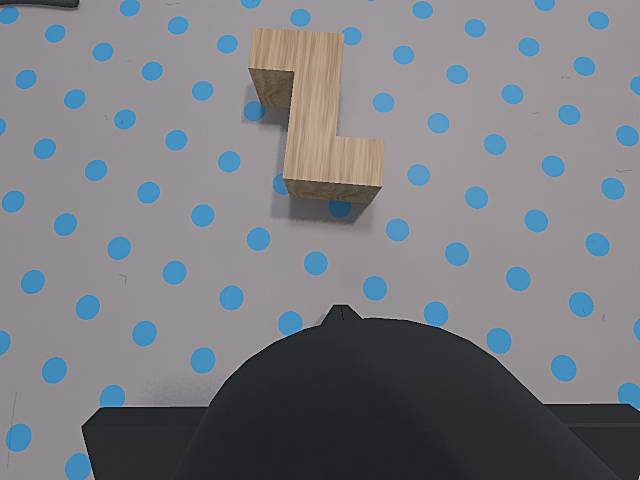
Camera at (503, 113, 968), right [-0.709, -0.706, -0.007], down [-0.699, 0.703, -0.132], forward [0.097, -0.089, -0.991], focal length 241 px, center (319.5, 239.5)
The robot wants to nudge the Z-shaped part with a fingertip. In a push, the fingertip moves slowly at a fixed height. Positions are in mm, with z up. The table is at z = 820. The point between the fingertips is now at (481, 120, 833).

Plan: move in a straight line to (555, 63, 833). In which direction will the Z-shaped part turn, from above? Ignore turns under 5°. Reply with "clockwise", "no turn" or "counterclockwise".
no turn

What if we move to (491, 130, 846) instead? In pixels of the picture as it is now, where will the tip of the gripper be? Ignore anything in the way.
(314, 314)

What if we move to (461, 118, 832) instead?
(370, 332)
